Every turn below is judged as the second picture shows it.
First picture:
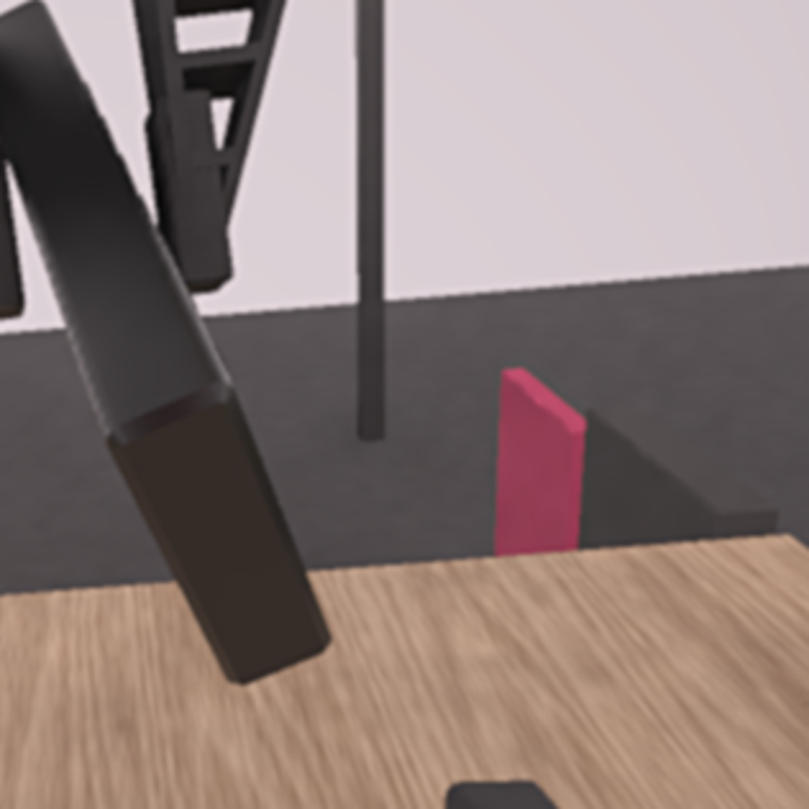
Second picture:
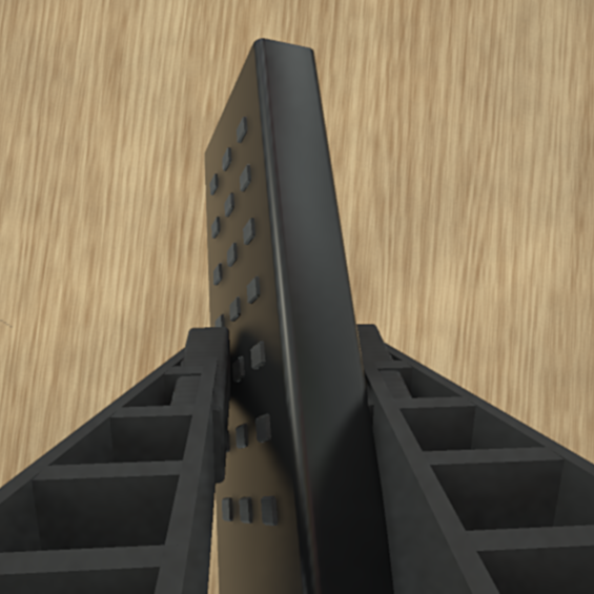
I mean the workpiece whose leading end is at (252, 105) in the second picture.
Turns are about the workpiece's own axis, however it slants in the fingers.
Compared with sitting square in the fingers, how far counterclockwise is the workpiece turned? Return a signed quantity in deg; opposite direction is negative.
-18

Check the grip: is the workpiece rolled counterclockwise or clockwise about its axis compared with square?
clockwise

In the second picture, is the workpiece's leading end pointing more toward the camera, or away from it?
away
